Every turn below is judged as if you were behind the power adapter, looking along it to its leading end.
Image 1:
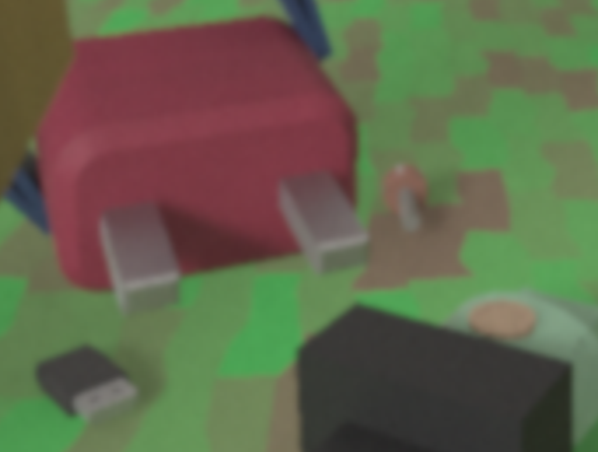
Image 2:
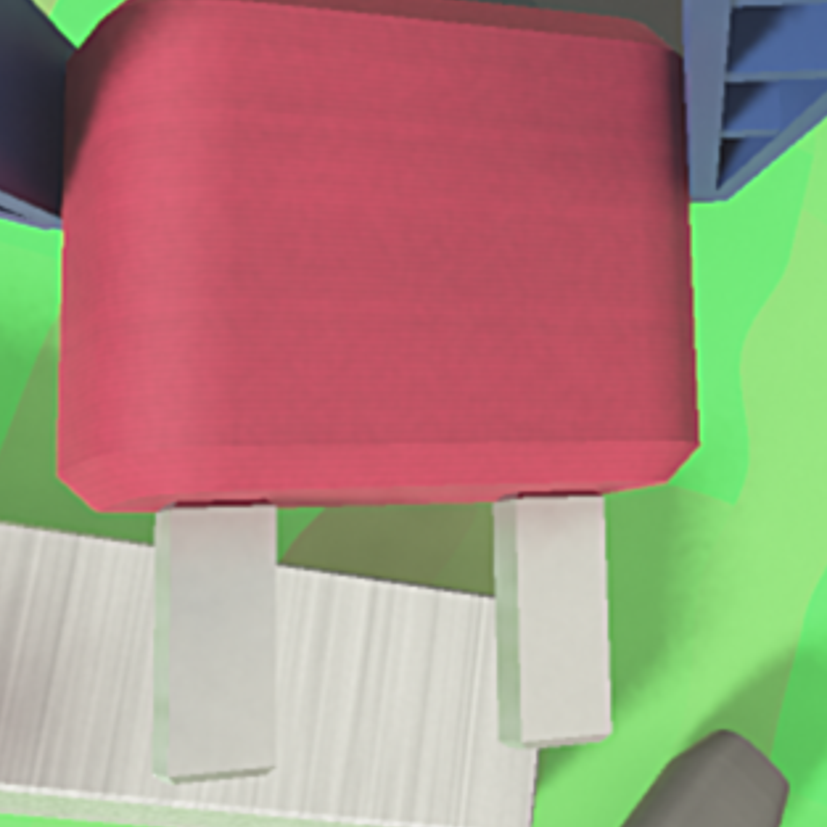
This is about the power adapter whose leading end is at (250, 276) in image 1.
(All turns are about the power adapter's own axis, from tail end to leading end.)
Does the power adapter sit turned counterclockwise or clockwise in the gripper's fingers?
Counterclockwise
